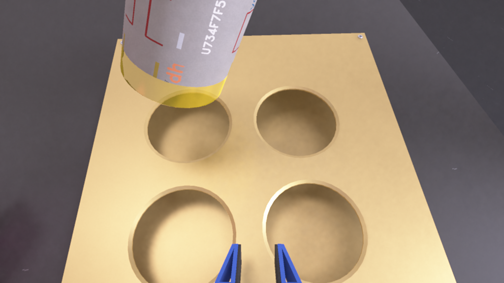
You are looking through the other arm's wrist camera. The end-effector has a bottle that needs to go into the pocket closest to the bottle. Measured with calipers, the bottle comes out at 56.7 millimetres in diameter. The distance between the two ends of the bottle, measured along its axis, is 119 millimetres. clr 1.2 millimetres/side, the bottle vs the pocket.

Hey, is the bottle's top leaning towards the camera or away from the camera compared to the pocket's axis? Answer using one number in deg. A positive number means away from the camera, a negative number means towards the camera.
7

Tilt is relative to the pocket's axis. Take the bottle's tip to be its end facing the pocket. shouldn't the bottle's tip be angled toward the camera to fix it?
no

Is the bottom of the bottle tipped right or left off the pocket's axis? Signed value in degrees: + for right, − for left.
-24

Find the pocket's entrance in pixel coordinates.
[188, 123]

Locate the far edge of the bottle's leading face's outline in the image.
[163, 49]

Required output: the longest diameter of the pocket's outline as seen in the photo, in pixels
83

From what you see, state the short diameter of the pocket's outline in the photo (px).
68

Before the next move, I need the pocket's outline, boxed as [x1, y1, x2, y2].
[146, 91, 229, 160]

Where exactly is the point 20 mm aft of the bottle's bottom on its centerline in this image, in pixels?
[181, 46]

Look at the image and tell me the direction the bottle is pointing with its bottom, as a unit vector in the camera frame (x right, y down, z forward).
[-0.36, 0.66, 0.66]

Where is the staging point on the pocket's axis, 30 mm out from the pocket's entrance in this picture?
[180, 98]

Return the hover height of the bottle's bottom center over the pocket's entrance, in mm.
51

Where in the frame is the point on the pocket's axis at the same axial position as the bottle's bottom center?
[174, 76]

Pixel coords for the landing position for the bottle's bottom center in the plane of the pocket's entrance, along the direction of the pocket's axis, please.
[187, 123]

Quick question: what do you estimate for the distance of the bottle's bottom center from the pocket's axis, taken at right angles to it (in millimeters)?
0
